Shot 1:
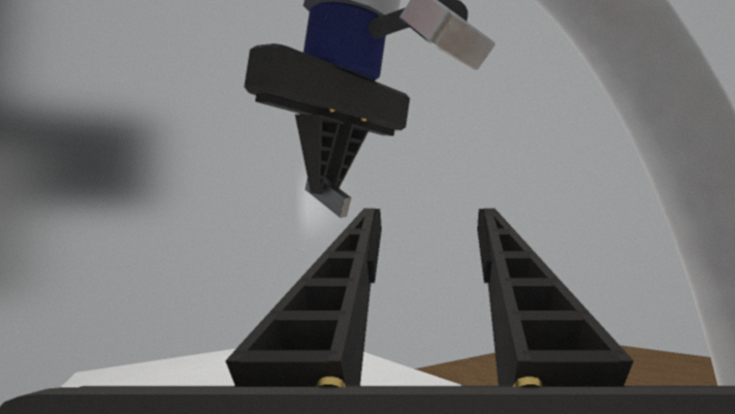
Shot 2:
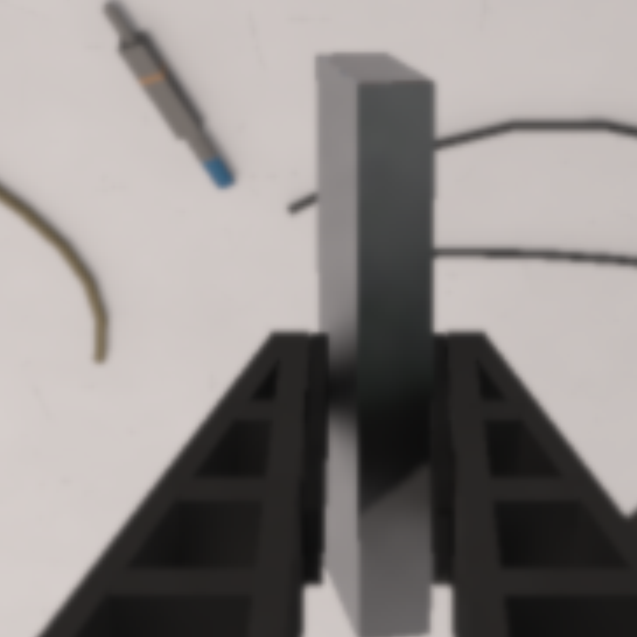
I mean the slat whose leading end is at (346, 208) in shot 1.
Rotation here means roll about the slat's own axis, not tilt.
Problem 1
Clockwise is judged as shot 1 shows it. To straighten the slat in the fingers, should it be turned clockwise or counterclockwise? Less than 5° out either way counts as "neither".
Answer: clockwise

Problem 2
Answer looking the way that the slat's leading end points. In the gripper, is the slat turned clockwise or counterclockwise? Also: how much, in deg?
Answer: clockwise, 13°

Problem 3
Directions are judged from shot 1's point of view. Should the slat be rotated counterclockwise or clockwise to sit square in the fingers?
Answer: clockwise
